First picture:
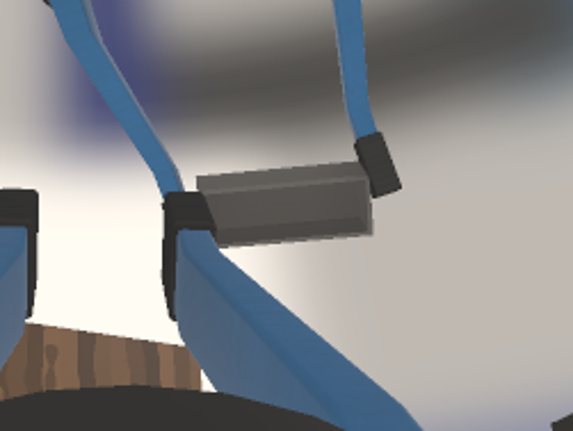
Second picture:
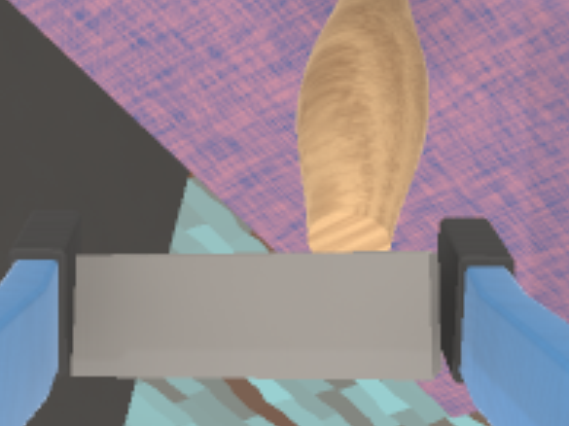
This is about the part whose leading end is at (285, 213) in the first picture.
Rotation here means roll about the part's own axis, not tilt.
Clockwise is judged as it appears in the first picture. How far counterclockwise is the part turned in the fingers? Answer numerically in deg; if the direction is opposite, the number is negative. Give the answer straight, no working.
-14

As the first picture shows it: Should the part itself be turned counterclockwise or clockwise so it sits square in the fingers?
Counterclockwise

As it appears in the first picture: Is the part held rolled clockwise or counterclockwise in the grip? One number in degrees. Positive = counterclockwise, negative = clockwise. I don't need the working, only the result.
-14
